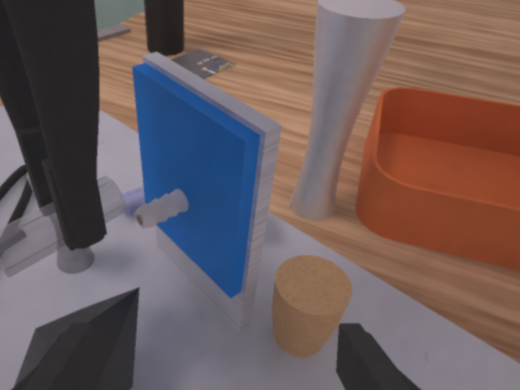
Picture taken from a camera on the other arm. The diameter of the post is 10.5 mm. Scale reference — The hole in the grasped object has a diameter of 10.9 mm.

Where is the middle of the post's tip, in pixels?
[139, 219]
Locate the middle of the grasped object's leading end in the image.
[114, 194]
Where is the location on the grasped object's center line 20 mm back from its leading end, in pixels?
[69, 218]
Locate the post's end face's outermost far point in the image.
[136, 220]
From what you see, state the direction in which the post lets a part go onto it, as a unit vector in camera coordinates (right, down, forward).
[0.78, -0.41, 0.47]
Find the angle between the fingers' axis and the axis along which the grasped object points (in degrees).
92°
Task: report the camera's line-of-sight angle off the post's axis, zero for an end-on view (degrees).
70°
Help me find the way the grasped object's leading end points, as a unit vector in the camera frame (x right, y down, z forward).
[0.73, -0.48, 0.49]
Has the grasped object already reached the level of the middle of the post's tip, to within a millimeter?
No
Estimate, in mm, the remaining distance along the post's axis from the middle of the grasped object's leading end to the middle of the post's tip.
6.7 mm
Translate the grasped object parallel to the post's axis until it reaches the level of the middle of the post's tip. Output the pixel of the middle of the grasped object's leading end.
[129, 188]
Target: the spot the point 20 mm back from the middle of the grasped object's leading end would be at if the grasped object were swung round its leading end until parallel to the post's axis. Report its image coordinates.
[66, 214]
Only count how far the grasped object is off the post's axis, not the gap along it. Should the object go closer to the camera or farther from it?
Farther
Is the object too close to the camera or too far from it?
Too close
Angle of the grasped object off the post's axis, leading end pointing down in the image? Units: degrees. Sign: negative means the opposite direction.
-5
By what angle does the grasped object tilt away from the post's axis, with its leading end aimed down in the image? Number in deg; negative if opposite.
-5
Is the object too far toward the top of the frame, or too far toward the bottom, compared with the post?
Too far toward the top
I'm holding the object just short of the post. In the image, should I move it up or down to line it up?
down
